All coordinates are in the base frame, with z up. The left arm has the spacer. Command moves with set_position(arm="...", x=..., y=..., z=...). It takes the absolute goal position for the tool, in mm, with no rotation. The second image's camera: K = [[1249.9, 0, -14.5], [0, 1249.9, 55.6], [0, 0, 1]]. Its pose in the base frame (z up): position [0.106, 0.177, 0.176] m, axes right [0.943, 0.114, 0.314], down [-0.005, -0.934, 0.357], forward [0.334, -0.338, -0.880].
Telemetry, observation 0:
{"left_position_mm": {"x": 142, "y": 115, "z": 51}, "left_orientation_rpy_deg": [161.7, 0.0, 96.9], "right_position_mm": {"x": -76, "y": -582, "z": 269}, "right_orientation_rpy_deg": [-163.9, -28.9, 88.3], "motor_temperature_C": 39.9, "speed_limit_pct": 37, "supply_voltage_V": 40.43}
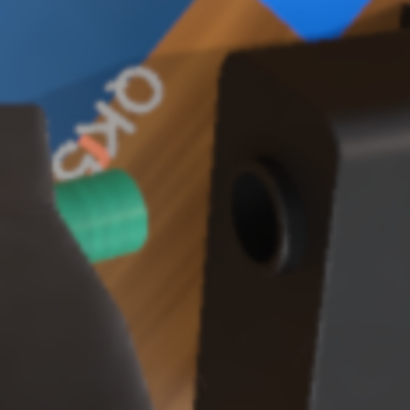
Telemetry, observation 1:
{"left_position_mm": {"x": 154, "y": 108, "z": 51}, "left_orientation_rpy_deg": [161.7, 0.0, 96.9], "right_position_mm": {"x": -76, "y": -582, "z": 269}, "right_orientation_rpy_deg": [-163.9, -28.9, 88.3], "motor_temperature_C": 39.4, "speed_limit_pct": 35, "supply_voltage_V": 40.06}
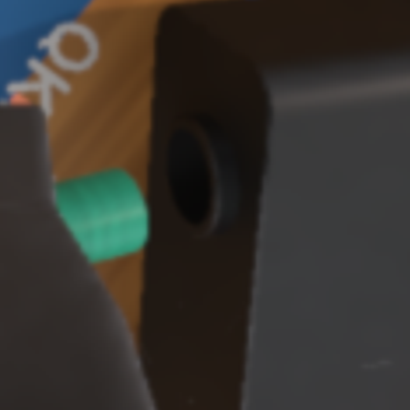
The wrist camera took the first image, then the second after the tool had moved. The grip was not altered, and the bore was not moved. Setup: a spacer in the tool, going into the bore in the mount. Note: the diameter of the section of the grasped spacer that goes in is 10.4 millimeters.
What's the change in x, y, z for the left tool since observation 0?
{"x": 12, "y": -7, "z": 0}
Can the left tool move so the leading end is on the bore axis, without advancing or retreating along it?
set_position(arm="left", x=154, y=109, z=47)
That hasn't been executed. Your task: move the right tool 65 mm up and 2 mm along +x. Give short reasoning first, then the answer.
Now at {"x": -76, "y": -582, "z": 269}
Move by {"x": 2, "y": 0, "z": 65}
x: -76 + 2 = -74
y: -582 + 0 = -582
z: 269 + 65 = 334
Answer: set_position(arm="right", x=-74, y=-582, z=334)
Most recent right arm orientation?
[-163.9, -28.9, 88.3]
